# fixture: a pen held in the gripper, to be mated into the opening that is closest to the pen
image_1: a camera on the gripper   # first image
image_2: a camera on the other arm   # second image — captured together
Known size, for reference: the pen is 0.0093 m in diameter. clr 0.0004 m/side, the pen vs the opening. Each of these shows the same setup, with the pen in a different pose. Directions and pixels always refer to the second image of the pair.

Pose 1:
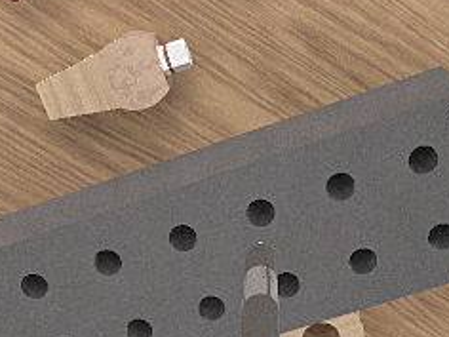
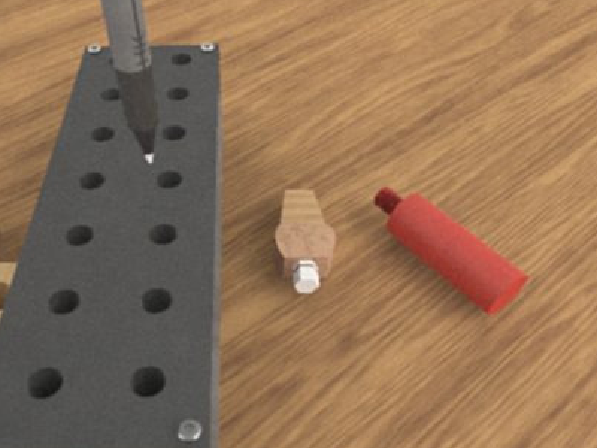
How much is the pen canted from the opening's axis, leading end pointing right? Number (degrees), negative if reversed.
0

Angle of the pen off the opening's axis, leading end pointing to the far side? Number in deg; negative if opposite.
0

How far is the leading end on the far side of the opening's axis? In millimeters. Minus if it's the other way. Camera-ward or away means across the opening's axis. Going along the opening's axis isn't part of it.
0.0

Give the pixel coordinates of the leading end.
(150, 162)

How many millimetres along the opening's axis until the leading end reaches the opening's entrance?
29.4 mm

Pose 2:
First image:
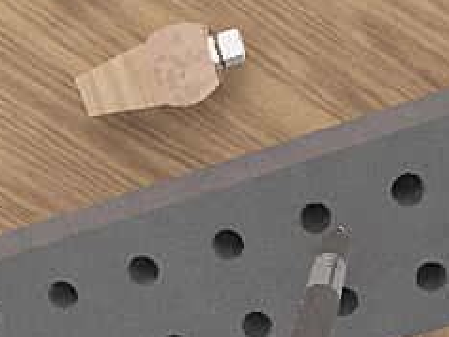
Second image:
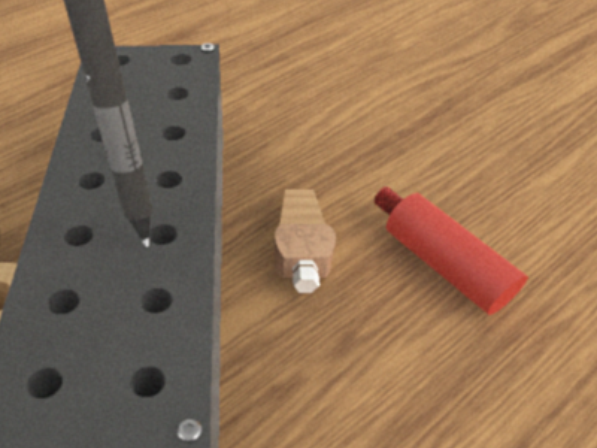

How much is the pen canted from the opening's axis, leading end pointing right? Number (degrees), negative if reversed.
+2

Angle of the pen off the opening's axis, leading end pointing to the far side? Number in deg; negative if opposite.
-9

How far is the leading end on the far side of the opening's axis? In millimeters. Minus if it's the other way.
-5.1

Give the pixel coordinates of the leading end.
(146, 245)

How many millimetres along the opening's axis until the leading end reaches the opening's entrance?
1.1 mm
